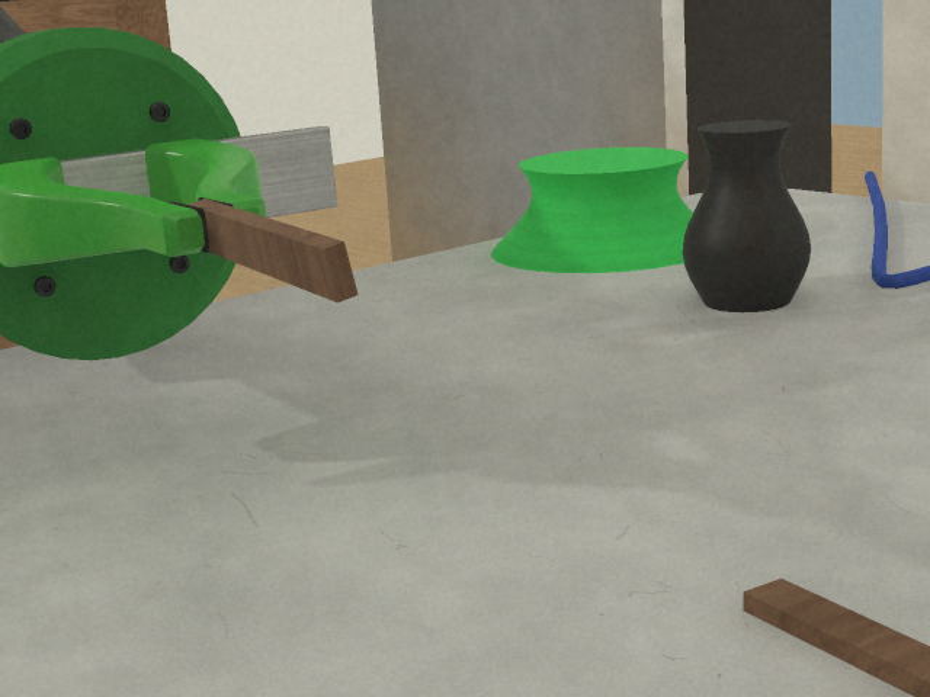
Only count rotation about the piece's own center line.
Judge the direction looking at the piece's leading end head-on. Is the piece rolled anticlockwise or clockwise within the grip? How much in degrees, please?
10° anticlockwise
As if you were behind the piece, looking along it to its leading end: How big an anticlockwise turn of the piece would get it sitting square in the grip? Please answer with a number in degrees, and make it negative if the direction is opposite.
+10
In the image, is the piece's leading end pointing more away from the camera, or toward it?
Toward
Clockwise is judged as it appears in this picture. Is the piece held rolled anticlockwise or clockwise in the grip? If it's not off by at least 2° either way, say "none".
Anticlockwise
